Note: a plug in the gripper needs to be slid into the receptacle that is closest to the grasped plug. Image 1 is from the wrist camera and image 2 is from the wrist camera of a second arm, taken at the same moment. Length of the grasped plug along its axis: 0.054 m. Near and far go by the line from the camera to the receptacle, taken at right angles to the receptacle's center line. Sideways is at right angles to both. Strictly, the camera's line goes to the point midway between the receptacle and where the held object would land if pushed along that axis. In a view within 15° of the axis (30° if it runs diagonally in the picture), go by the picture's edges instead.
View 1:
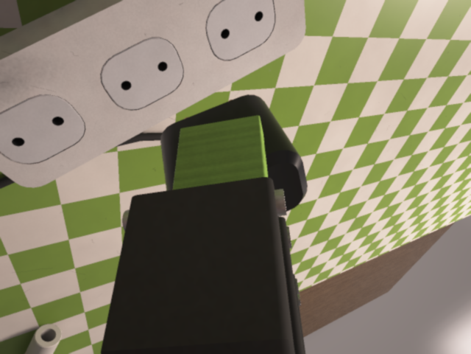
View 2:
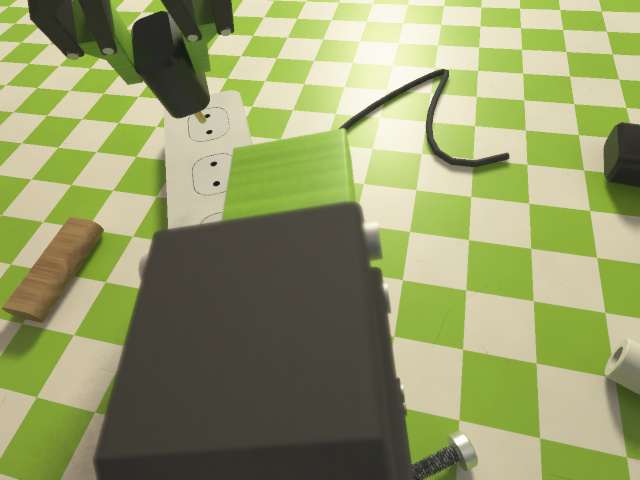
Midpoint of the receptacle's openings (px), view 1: [144, 76]
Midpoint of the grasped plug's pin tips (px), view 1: [209, 112]
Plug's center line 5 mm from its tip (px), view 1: [211, 118]
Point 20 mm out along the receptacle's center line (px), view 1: [158, 97]
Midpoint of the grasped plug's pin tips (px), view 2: [201, 109]
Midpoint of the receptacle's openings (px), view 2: [215, 173]
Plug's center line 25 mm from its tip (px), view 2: [181, 80]
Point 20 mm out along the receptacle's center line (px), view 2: [206, 150]
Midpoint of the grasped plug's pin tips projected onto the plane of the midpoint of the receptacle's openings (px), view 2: [218, 157]
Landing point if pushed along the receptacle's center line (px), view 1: [175, 68]
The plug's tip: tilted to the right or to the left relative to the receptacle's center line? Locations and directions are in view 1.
Right
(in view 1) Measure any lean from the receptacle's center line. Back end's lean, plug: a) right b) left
b
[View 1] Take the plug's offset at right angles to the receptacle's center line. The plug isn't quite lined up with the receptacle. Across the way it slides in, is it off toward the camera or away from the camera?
away
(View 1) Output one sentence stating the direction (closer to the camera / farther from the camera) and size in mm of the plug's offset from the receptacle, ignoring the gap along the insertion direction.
The plug is 6 mm farther from the camera.
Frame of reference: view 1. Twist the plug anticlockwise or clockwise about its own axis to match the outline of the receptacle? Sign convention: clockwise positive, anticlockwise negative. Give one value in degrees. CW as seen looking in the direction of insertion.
0
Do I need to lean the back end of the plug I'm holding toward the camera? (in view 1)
No.
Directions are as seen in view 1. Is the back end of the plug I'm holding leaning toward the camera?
Yes.
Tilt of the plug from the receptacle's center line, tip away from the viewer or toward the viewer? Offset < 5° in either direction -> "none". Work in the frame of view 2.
Away
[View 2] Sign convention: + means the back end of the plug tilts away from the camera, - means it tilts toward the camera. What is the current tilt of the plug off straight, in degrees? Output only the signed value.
-10
